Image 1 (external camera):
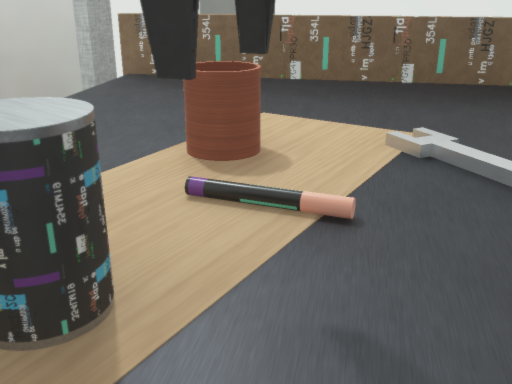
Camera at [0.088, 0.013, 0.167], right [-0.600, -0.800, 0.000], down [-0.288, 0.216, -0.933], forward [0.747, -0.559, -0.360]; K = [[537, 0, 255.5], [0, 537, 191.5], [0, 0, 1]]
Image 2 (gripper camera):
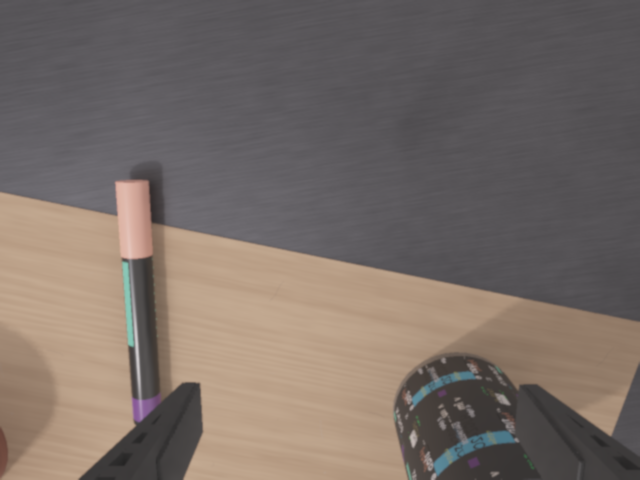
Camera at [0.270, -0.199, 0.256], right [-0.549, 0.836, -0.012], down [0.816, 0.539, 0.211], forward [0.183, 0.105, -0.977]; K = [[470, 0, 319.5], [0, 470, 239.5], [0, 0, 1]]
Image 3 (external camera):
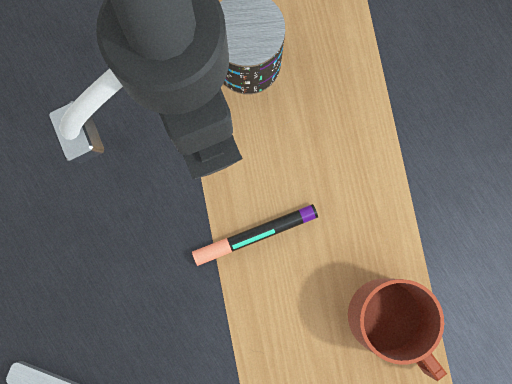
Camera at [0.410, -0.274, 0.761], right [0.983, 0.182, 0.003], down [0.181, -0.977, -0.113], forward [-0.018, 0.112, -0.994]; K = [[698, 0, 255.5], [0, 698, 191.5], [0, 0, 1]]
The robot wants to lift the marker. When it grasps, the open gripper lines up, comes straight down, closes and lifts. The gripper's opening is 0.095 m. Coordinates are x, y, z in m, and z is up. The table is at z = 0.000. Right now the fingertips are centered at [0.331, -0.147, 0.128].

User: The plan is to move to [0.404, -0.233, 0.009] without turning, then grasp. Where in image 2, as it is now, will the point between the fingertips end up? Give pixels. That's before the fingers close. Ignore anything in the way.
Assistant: [143, 309]

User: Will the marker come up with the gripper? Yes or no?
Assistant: Yes
